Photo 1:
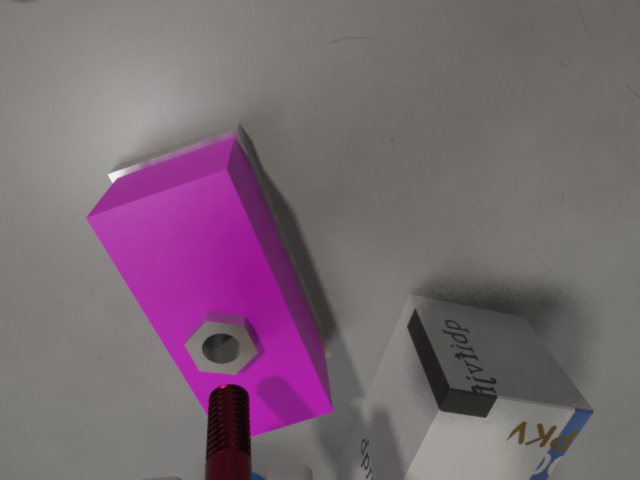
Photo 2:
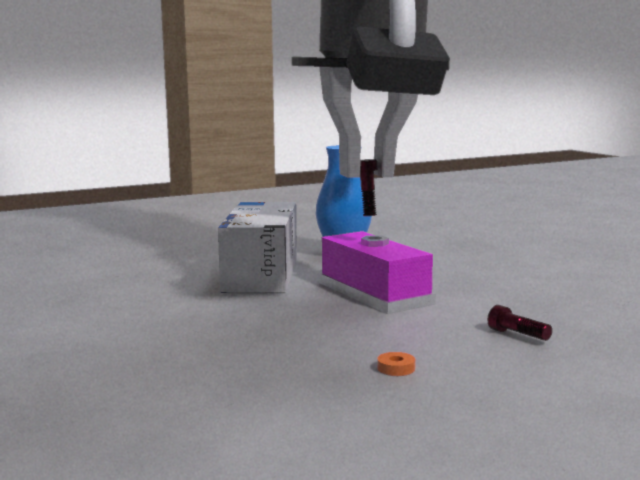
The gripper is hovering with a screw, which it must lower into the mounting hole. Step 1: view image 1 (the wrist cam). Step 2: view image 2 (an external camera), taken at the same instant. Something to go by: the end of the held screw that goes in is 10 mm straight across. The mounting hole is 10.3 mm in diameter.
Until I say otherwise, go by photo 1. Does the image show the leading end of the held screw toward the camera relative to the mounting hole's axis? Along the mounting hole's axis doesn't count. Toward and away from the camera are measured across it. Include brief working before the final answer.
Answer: Photo 1: tip at (229, 397), mounting hole at (221, 348)
Photo 2: tip at (369, 215), mounting hole at (374, 238)
Let g be the gap along the axis, d the offset away from photo 1's camera, and s the offset to the right in photo 1
s ≈ 3.3 mm
In photo 1 it looks 11.2 mm out along the axis: 0.64 g + 0.77 d - 0.01 s = 11.2
In photo 2 it looks 15.5 mm out along the axis: 0.97 g + 0.22 d - 0.03 s = 15.5
Solving: g = 15.7 mm, d = 1.5 mm
Final answer: no
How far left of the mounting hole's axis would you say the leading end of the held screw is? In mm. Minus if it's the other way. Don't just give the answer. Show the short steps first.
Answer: Tip at (229, 397), mounting hole at (221, 348)
Gap along the axis ≈ 15.6 mm
Pushed straight in, it lands at (233, 354)
Its miss has a component of 12.5 px right
Scale that way ≈ 3.77 px/mm
Offset = 12.5 / 3.77 = 3.3 mm
Final answer: -3.3
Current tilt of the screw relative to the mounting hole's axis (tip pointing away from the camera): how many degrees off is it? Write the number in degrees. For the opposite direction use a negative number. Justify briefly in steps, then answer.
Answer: Tip at (229, 397)
20 mm back along its center line: (228, 472)
If it were straight, that would be at (222, 467)
The difference has a component of 4.5 px away from the camera
At about 3.3 px/mm, that's 4.5 / 3.3 = 1.4 mm
Its tail end leans asin(1.4 / 20) = 4° that way, so its tip points toward the camera
Final answer: -4
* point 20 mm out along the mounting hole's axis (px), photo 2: (375, 209)
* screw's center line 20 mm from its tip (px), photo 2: (367, 186)
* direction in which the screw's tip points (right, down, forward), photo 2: [0.08, 0.98, 0.16]
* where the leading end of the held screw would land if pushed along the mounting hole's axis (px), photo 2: (369, 237)
